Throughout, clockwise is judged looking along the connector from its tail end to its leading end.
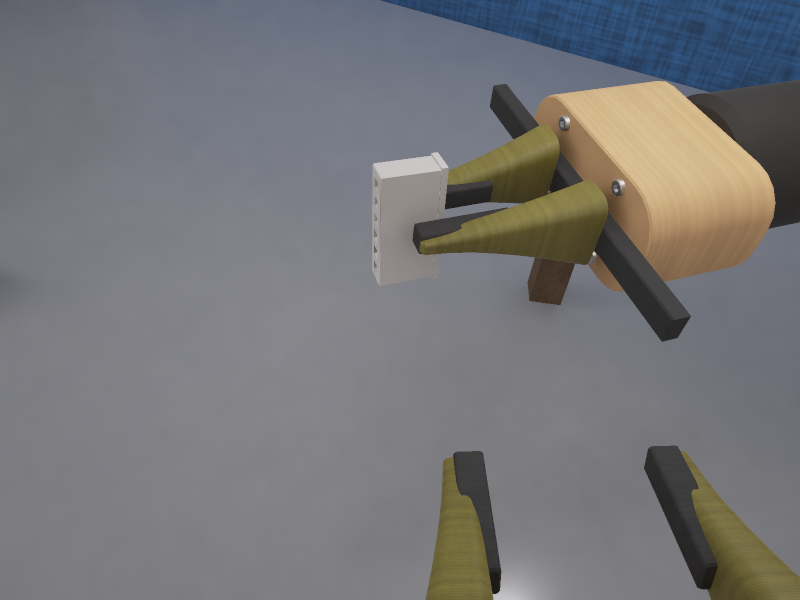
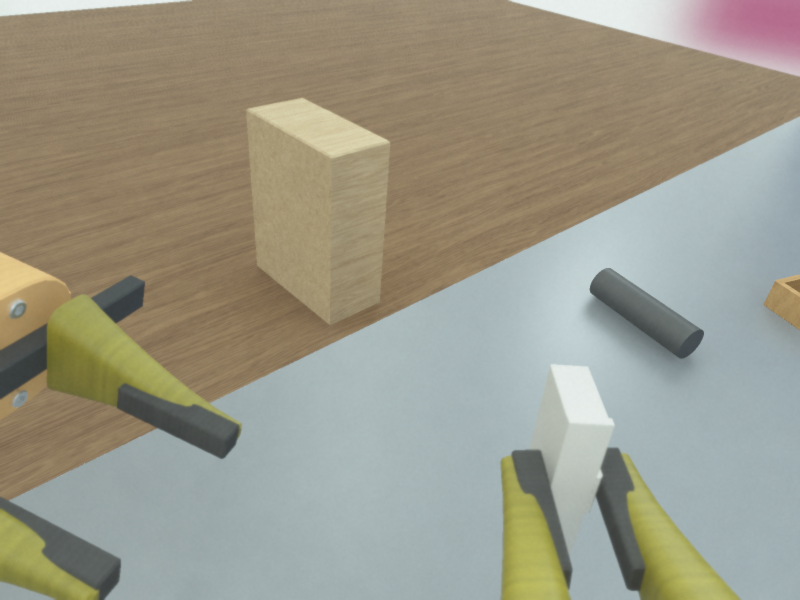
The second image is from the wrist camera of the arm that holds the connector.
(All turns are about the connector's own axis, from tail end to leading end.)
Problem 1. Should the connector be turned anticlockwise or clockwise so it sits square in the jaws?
anticlockwise
